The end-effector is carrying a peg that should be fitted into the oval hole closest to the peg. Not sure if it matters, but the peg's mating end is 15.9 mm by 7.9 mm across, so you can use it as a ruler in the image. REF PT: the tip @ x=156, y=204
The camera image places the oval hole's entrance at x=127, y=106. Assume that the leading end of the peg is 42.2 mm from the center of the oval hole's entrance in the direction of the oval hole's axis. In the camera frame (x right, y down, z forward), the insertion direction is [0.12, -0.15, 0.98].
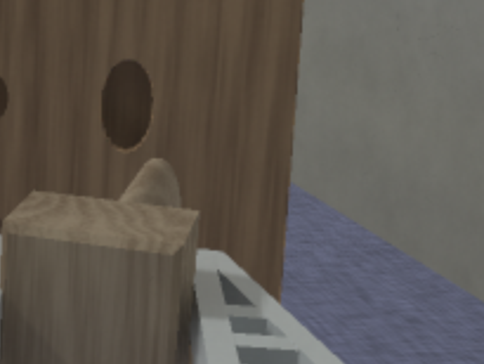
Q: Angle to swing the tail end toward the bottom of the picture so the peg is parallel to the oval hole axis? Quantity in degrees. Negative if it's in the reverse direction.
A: 0.9

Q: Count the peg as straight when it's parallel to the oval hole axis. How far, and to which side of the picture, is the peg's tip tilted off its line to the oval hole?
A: 10.5° to the right

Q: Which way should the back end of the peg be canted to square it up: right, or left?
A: It should be canted right.

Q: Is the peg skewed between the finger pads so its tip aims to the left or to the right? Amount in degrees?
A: right, 10.5 degrees

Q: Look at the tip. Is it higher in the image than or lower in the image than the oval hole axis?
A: lower

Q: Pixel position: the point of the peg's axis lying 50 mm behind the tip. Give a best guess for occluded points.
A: x=93, y=309

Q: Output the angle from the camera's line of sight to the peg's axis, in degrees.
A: 17.8 degrees

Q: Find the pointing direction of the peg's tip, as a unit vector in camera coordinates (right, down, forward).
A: [0.30, -0.13, 0.95]

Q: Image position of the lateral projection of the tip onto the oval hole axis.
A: x=127, y=161

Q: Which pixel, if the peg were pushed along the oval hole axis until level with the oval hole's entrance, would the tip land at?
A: x=151, y=142

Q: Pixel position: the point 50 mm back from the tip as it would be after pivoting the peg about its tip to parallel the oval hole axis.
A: x=166, y=321
